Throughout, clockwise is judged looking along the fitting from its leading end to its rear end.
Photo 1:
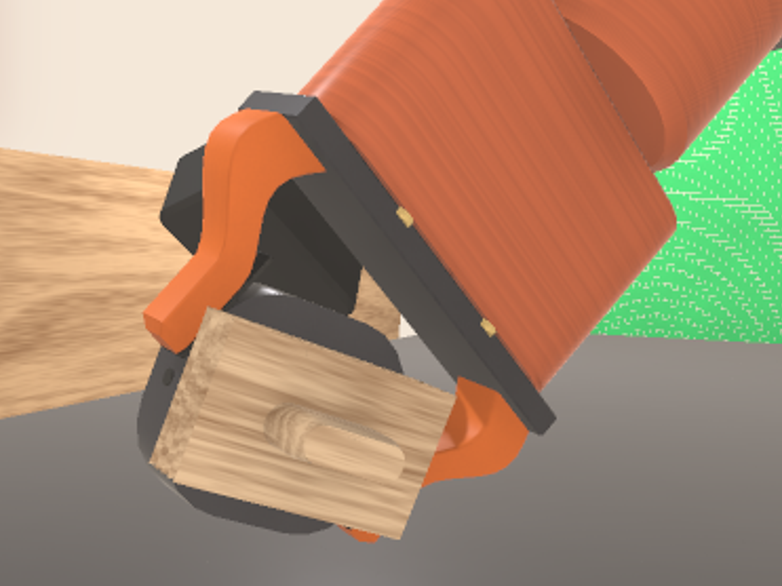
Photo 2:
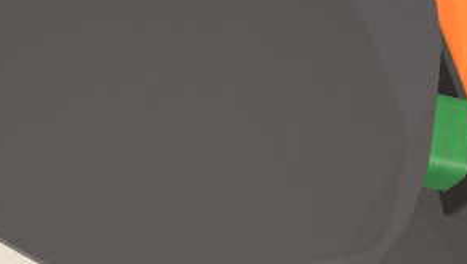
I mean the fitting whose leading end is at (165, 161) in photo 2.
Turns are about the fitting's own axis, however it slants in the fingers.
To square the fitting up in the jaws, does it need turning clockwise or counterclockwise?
Clockwise

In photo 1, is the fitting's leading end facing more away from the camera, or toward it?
Toward
